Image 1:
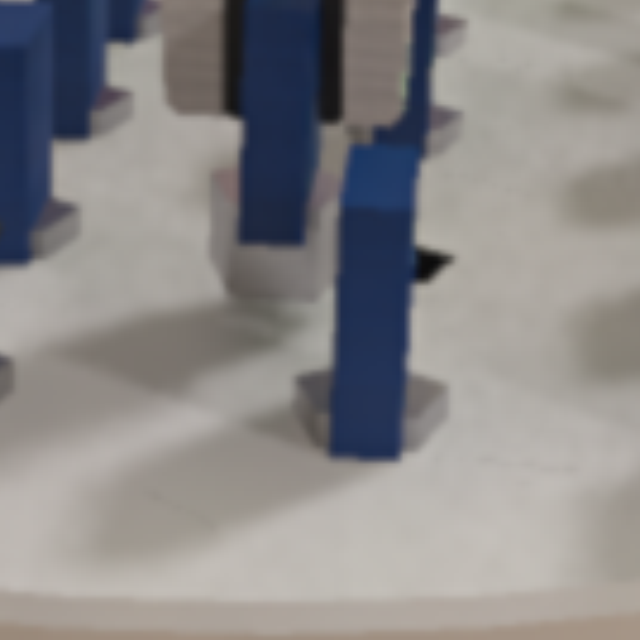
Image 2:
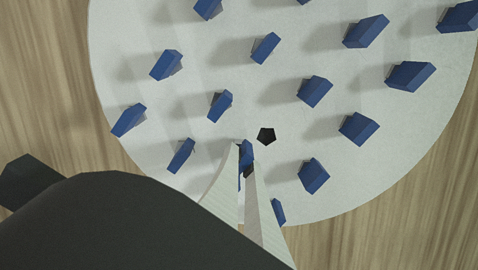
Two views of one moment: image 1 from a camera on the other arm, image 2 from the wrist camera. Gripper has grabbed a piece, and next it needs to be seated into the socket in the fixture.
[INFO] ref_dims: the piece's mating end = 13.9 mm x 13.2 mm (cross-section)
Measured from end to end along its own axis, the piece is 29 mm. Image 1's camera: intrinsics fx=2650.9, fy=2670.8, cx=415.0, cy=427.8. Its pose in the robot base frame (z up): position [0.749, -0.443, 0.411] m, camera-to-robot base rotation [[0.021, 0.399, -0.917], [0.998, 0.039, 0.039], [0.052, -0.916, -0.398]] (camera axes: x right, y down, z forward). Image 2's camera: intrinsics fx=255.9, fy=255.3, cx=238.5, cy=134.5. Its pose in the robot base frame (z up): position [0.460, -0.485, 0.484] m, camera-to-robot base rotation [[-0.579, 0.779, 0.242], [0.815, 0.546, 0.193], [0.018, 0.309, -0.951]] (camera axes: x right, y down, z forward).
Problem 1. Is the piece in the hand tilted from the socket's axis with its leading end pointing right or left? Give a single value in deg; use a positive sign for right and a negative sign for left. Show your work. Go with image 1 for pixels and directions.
Leading end at (276, 277)
20 mm back along its center line: (284, 77)
If it were straight, that would be at (283, 75)
The difference has a component of 1.9 px right
At about 10.7 px/mm, that's 1.9 / 10.7 = 0.2 mm
Its back end leans asin(0.2 / 20) = 1° that way, so its leading end points left
Answer: -1
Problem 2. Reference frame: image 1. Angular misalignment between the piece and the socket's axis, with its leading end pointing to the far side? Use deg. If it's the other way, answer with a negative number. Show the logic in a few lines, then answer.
Leading end at (276, 277)
20 mm back along its center line: (284, 77)
If it were straight, that would be at (283, 75)
The difference has a component of 2.2 px to the near side
At about 3.02 px/mm, that's 2.2 / 3.02 = 0.7 mm
Its back end leans asin(0.7 / 20) = 2° that way, so its leading end points to the far side
Answer: 2
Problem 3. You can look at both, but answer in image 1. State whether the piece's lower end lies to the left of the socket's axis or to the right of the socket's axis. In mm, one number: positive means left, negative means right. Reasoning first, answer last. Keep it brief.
Leading end at (276, 277), socket at (387, 260)
Gap along the axis ≈ 3.5 mm
Pushed straight in, it lands at (275, 311)
Its miss has a component of 110.0 px left
Scale that way ≈ 10.0 px/mm
Offset = 110.0 / 10.0 = 11.0 mm
Answer: 11.0
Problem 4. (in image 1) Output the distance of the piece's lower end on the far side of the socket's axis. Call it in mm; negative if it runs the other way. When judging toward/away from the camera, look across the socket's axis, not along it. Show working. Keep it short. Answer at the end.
Image 1: leading end at (276, 277), socket at (387, 260)
Image 2: leading end at (240, 146), socket at (266, 136)
Let g be the gap along the axis, d the offset away from image 1's camera, and s the offset to the right in image 1
s ≈ -11.0 mm
In image 1 it looks -2.1 mm out along the axis: 0.94 g + 0.34 d + 0.01 s = -2.1
In image 2 it looks -19.1 mm across the axis (right is positive): 0.84 d + 0.54 s = -19.1
Solving: g = 3.5 mm, d = -15.7 mm
Answer: -15.7
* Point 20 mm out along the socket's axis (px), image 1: (397, 70)
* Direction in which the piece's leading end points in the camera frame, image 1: [-0.06, 0.90, 0.43]
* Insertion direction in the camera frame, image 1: [-0.05, 0.92, 0.40]
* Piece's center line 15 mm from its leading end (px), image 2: (240, 156)
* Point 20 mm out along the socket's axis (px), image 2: (270, 146)
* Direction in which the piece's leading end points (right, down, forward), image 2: [0.00, -0.34, 0.94]
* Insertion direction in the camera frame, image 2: [-0.02, -0.31, 0.95]
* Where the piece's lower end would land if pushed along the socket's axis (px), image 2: (240, 145)
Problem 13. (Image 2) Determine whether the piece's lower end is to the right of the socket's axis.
No
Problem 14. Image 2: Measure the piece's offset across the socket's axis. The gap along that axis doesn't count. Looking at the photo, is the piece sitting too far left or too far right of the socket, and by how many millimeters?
Too far left, 19.0 mm
